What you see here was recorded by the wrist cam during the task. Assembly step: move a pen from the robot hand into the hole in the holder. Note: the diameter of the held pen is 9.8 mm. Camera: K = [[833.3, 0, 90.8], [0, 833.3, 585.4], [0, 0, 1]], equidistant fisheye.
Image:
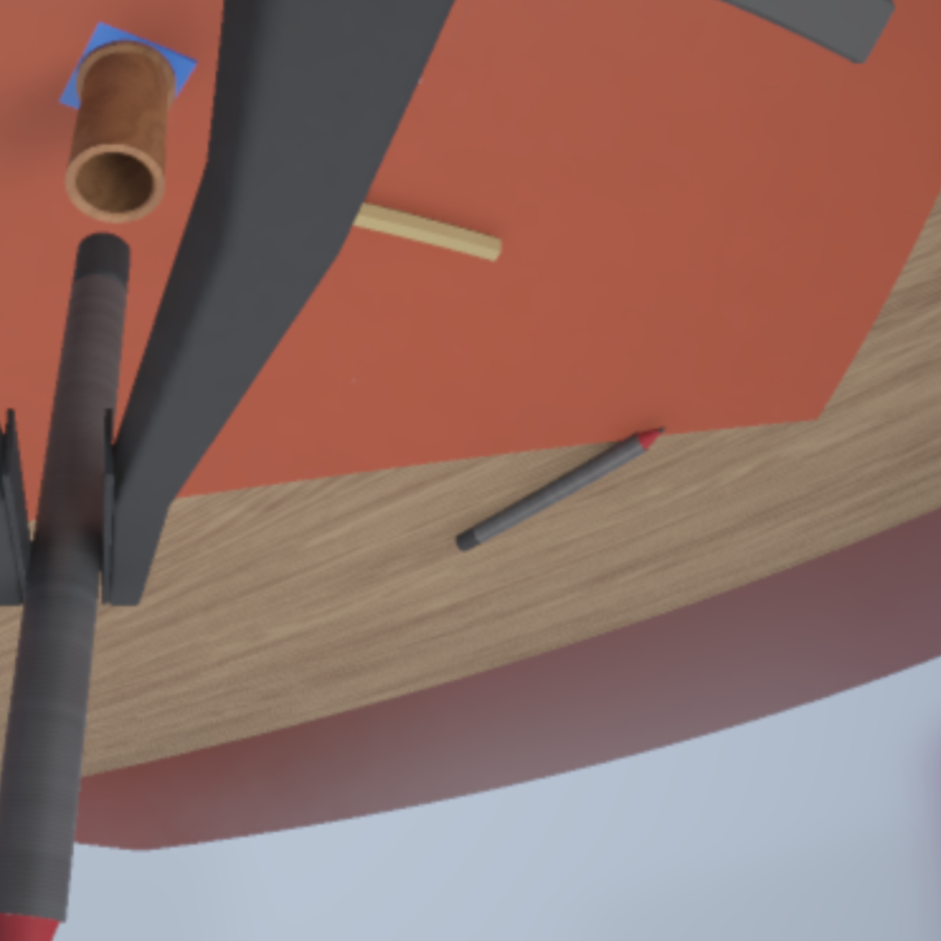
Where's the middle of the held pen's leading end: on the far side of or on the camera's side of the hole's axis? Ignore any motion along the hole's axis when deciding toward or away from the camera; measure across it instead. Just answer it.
camera's side
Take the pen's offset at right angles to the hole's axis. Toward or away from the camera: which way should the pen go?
Away from the camera
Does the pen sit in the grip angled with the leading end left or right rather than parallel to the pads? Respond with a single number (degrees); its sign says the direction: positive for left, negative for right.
-5
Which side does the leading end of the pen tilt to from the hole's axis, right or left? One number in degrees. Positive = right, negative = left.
1
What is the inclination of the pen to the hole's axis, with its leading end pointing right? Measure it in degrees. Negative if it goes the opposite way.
1
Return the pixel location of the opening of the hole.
(114, 184)
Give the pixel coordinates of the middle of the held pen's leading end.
(104, 249)
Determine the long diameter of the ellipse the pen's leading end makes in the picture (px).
43
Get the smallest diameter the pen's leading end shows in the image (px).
32
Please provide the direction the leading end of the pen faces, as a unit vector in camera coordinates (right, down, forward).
[0.09, -0.89, 0.45]
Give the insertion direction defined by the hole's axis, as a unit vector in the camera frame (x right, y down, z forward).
[0.08, -0.89, 0.45]
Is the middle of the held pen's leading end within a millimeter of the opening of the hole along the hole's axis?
no
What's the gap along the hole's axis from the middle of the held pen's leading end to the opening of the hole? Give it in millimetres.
30.6 mm
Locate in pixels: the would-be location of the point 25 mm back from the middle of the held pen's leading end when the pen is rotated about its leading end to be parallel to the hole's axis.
(93, 347)
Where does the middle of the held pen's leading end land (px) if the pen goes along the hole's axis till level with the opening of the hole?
(115, 158)
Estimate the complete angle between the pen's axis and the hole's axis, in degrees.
1
